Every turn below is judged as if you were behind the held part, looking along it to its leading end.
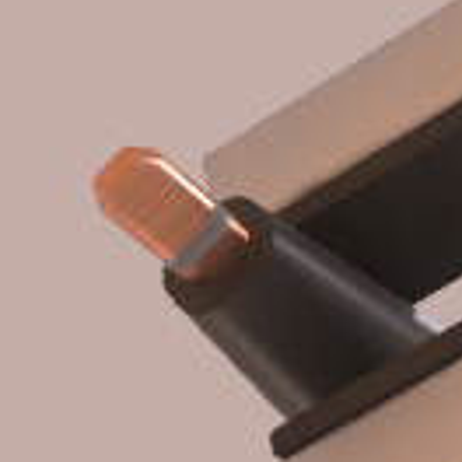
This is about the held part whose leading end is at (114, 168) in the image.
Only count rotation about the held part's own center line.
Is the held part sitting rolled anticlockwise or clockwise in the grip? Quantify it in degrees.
clockwise, 23 deg
